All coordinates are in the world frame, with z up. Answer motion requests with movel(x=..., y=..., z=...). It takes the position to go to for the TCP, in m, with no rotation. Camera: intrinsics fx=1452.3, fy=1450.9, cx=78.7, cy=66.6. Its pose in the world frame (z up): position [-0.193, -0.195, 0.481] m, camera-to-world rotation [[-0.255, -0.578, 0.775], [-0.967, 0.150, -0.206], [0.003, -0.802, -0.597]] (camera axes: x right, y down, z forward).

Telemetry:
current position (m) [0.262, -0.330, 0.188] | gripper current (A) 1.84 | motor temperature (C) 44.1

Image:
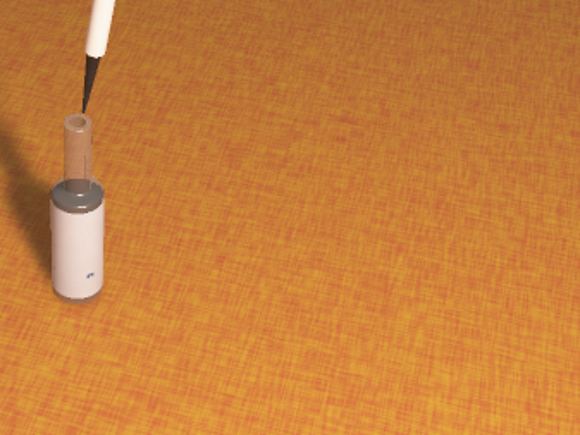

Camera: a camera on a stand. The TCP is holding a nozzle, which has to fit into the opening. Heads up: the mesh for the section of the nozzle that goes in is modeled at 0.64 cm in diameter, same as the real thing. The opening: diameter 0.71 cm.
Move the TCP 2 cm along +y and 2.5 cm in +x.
movel(x=0.287, y=-0.310, z=0.188)

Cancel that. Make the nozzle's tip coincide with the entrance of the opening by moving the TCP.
movel(x=0.260, y=-0.327, z=0.185)
